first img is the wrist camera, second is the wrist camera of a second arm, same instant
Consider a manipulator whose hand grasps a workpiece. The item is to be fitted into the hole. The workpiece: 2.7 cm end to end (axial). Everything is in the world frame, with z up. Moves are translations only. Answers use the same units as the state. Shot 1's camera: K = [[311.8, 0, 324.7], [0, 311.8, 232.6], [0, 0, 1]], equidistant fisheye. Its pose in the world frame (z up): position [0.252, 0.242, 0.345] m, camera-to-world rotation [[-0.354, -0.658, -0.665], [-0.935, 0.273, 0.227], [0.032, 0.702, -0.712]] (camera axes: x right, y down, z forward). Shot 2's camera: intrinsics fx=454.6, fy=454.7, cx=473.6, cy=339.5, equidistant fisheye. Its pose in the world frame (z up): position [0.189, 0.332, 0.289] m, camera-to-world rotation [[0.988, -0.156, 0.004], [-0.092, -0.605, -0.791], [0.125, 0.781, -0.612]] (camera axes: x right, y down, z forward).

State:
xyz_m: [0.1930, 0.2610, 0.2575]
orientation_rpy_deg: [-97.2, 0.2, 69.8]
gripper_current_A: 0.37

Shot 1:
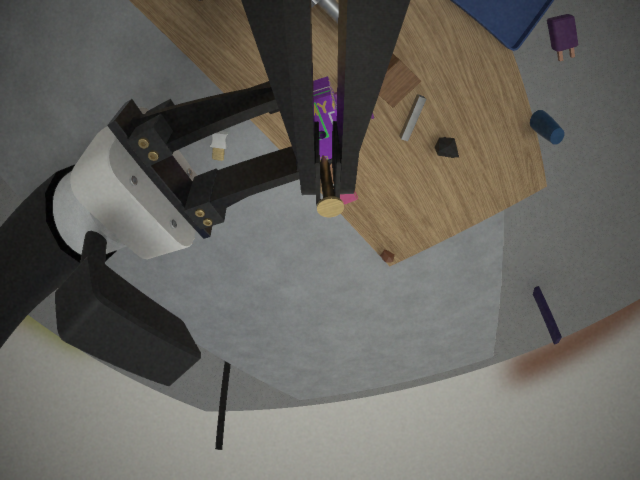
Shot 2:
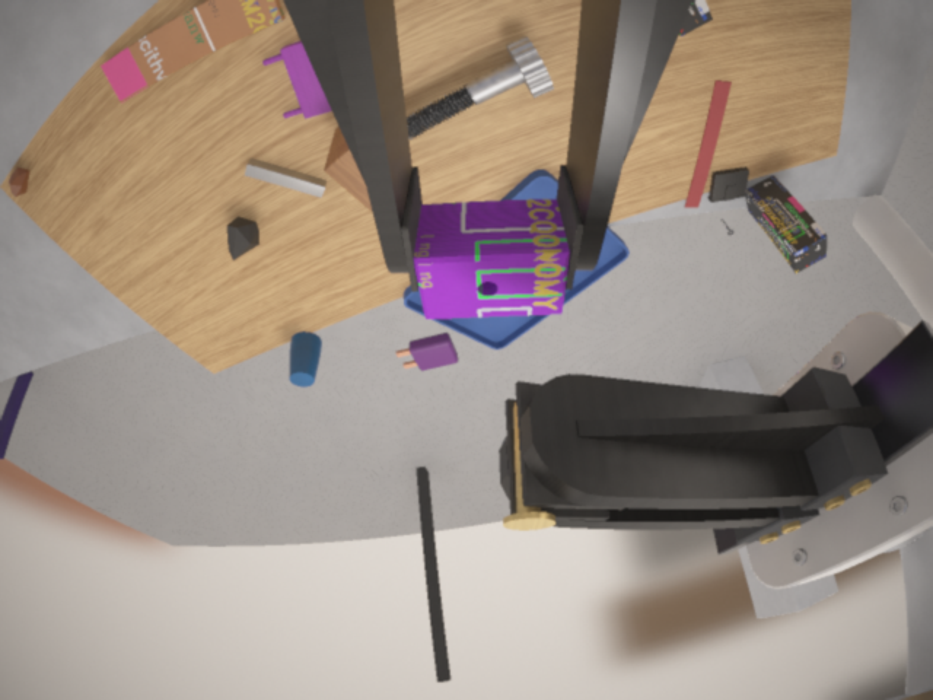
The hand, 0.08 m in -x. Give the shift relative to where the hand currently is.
[-0.0800, 0.0000, 0.0000]
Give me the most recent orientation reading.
[-97.2, 0.2, 69.8]
